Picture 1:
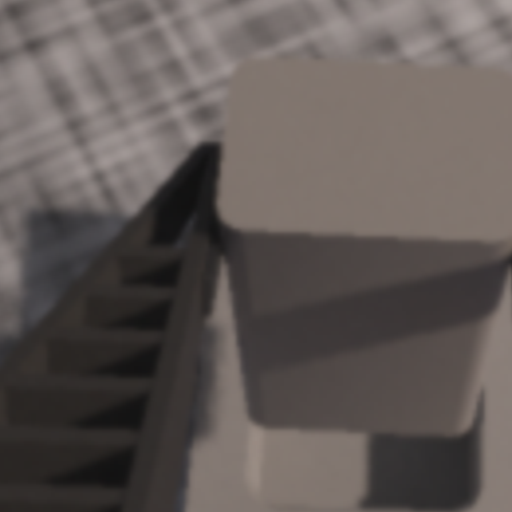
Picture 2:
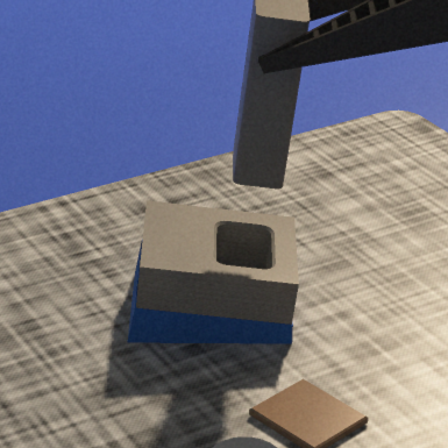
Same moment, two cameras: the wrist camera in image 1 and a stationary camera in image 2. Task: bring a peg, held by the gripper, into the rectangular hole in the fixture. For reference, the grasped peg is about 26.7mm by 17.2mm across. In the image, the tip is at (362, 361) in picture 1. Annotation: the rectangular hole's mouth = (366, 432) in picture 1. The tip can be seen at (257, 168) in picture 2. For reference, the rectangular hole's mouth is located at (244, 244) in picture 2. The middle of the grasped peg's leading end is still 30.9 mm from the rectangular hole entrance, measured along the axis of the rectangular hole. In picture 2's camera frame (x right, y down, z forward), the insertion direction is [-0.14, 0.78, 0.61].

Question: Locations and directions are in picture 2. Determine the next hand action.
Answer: It's lined up and straight, so guide it straight in.
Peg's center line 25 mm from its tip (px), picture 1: (366, 285)
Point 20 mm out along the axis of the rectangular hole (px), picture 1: (370, 385)
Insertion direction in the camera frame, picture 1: [-0.06, 0.51, 0.86]
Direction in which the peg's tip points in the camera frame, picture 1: [-0.06, 0.51, 0.86]
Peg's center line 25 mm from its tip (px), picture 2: (267, 101)
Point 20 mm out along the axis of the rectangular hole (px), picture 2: (251, 195)
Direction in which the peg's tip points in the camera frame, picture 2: [-0.14, 0.78, 0.61]
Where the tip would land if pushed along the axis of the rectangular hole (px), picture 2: (246, 246)
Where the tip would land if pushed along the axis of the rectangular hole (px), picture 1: (358, 435)

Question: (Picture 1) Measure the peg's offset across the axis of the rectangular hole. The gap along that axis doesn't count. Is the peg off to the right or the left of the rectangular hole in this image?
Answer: The left

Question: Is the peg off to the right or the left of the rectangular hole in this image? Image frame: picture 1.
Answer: The left

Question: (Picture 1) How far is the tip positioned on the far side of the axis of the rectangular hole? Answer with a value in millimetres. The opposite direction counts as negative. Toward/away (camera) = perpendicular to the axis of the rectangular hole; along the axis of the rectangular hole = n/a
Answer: -0.6
